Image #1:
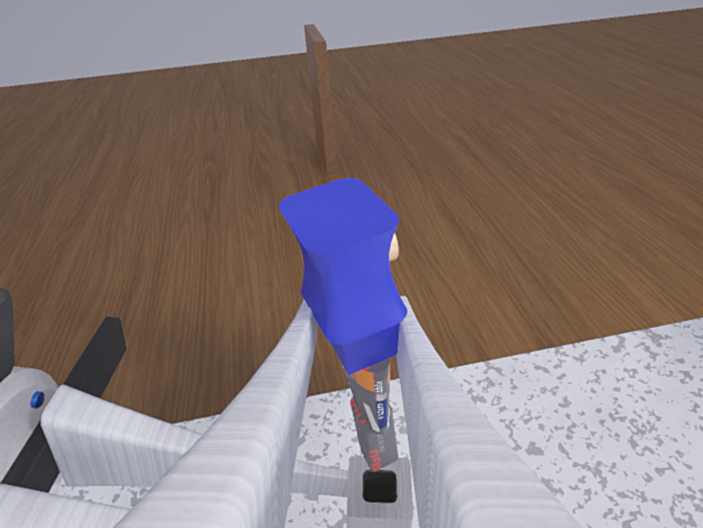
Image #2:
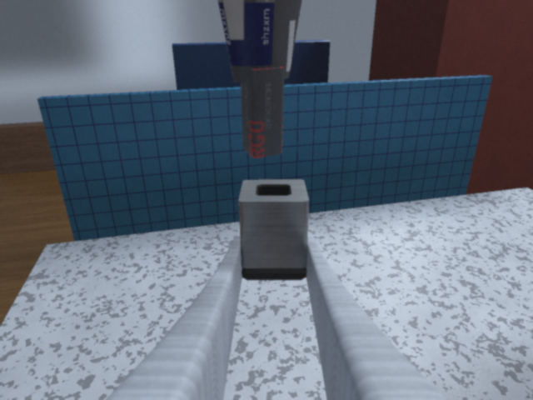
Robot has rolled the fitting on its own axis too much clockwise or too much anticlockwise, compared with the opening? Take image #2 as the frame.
anticlockwise
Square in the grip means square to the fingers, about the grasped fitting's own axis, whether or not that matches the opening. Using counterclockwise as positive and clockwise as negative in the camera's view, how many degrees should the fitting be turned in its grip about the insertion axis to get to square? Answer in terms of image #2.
-24°
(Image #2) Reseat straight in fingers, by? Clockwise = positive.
+24°
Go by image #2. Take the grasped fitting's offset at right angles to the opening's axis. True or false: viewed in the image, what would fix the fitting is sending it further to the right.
True
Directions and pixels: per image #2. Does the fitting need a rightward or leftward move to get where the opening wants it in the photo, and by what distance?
Rightward, 2.8 mm
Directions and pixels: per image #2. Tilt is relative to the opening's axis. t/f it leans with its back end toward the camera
true
